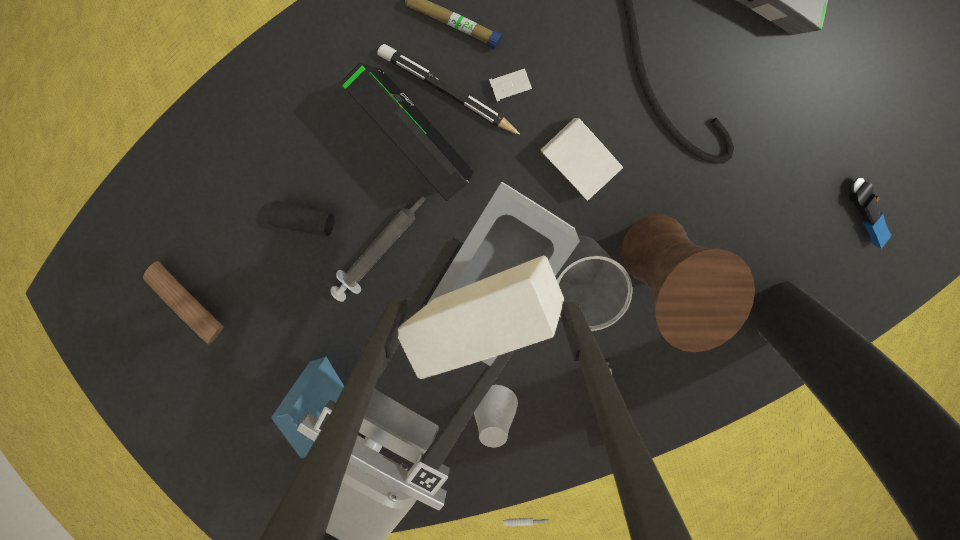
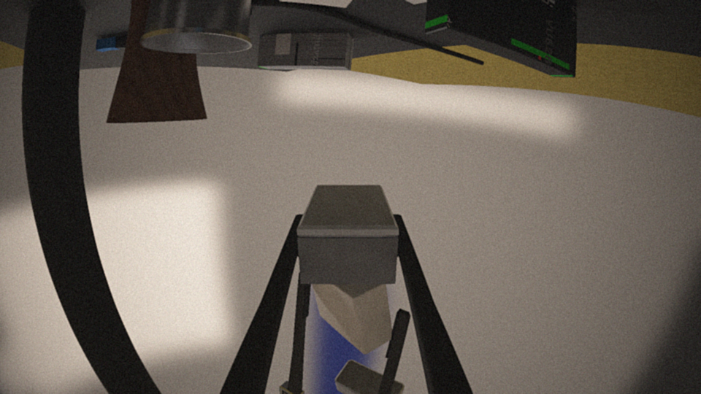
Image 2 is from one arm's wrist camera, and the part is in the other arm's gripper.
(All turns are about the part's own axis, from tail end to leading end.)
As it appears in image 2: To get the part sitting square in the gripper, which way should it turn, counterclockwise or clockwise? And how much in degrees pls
25° counterclockwise
